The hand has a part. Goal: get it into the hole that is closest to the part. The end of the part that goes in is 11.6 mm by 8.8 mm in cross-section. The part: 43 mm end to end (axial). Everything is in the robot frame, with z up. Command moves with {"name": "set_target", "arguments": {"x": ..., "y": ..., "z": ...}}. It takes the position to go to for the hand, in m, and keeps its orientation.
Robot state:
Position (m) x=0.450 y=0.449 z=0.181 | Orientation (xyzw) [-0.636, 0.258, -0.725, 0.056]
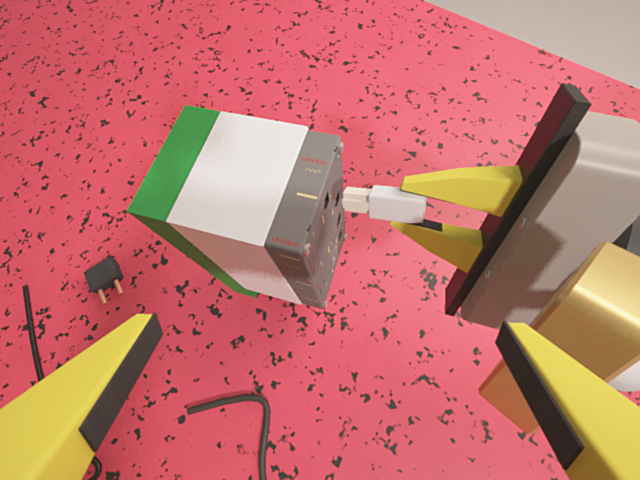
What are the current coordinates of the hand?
x=0.450 y=0.449 z=0.181
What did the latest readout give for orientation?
[-0.636, 0.258, -0.725, 0.056]
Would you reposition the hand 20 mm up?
{"name": "set_target", "arguments": {"x": 0.450, "y": 0.449, "z": 0.201}}
